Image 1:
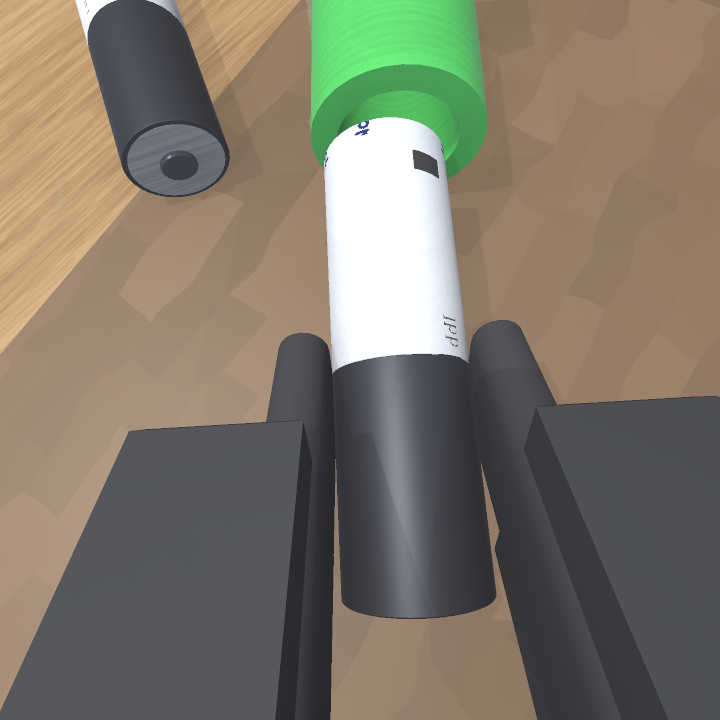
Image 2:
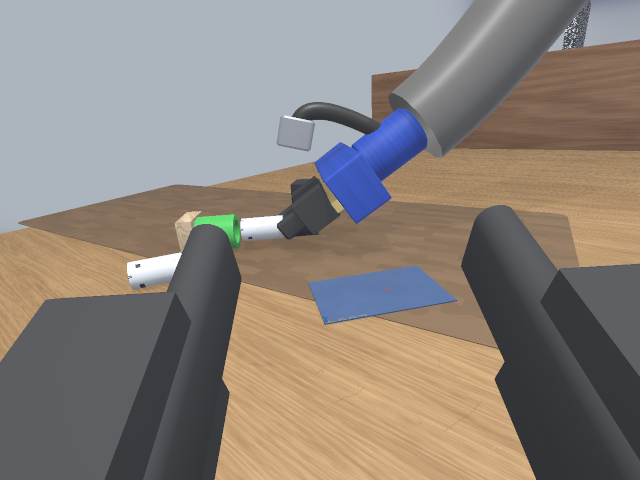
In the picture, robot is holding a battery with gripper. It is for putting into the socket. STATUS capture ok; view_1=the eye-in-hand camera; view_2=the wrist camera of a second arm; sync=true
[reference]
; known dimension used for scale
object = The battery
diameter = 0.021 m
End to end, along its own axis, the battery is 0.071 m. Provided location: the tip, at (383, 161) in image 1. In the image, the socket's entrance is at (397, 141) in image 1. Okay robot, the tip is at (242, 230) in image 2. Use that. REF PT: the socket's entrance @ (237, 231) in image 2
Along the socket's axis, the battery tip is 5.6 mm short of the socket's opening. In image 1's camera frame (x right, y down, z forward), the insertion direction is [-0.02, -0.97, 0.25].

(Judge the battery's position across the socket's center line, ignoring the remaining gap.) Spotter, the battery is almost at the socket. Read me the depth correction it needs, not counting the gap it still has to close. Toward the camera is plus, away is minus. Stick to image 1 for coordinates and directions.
-2 mm
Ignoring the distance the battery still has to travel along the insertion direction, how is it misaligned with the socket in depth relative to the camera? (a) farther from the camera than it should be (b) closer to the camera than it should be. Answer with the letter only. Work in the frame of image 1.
b
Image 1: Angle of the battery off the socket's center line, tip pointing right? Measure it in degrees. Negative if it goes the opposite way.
-2
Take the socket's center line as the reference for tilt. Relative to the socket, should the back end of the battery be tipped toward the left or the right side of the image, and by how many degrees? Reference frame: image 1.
Toward the left side, 2 degrees
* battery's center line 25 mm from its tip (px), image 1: (393, 293)
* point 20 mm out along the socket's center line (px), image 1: (402, 239)
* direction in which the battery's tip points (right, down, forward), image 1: [-0.05, -0.97, 0.25]
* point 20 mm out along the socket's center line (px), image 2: (258, 229)
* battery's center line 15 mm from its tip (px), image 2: (258, 228)
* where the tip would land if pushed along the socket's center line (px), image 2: (236, 230)
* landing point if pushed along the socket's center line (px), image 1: (382, 134)
